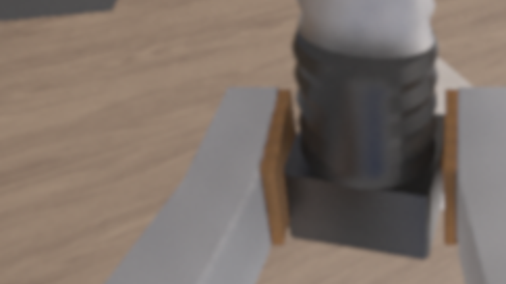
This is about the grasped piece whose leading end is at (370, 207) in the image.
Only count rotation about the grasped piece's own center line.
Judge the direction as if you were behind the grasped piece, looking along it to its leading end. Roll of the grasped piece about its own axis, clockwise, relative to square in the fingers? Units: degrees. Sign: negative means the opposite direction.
9
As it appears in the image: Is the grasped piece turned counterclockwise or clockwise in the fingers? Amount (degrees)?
Clockwise, 9°
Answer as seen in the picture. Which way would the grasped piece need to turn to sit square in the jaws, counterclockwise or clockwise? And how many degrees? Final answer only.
Counterclockwise, 9°
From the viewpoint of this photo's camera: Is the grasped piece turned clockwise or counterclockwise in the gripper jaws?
Clockwise
